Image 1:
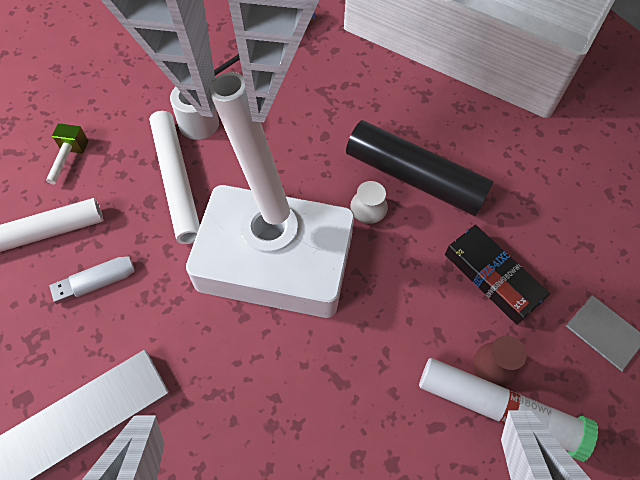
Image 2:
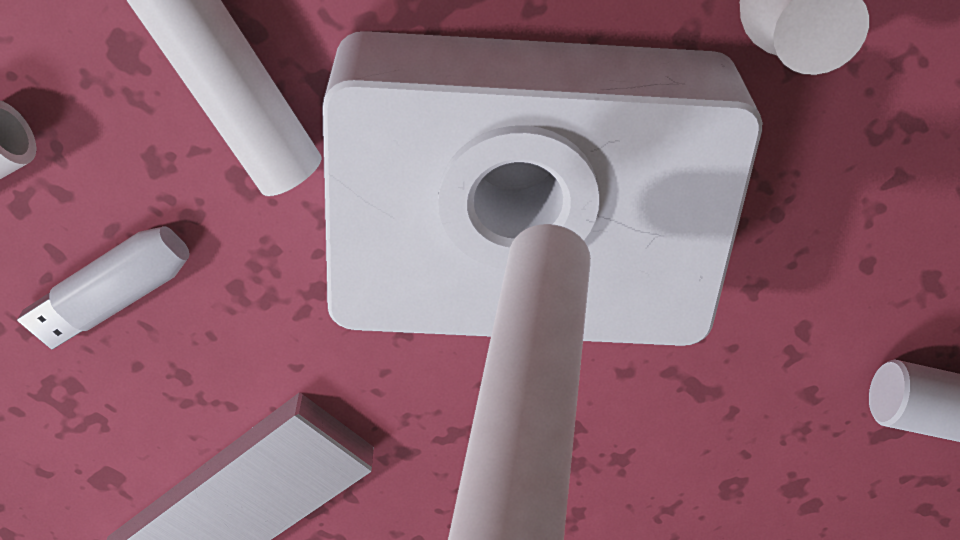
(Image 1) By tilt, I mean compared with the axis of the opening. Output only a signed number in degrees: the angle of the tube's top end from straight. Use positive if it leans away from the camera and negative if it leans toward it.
2
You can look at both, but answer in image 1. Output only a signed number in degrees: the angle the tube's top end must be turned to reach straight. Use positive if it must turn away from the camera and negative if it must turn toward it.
-2
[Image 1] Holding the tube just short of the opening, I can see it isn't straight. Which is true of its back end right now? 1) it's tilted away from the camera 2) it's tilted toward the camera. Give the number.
1
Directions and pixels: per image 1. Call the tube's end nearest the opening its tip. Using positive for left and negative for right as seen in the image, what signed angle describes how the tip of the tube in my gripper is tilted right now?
-8°
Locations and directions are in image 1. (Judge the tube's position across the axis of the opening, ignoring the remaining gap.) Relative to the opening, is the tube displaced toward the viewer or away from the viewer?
Toward the viewer
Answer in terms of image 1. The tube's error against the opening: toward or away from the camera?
Toward
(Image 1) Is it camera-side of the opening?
Yes.
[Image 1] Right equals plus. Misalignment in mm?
5 mm
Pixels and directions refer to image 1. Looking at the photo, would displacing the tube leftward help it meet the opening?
Yes
